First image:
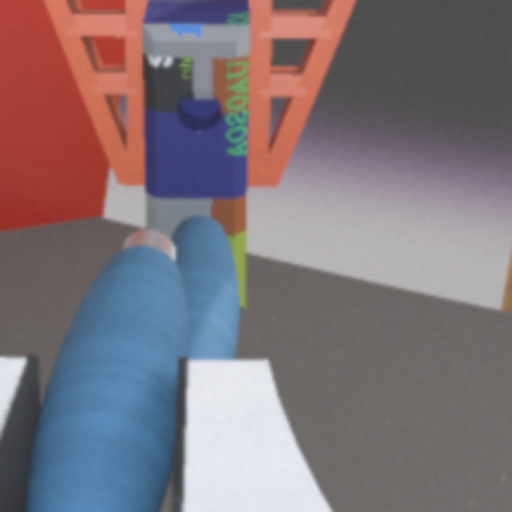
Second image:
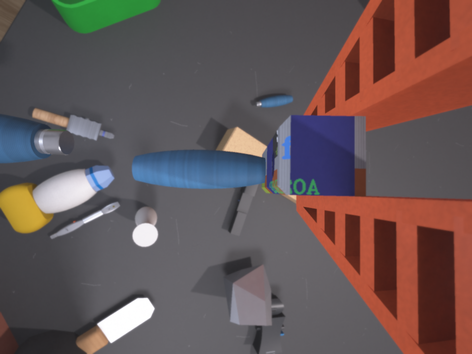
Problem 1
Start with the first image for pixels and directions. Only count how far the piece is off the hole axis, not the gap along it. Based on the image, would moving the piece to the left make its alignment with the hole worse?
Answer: Yes
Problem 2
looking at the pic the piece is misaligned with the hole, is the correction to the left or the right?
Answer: to the right
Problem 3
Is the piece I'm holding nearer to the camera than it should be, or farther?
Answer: It's nearer than it should be.
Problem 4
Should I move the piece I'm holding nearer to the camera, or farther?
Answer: I should move it farther.
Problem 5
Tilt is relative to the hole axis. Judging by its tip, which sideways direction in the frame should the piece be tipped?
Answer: Left
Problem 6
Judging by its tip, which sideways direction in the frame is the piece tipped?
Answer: Right
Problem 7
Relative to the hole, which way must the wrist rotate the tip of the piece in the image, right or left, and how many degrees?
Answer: Left, 2 degrees
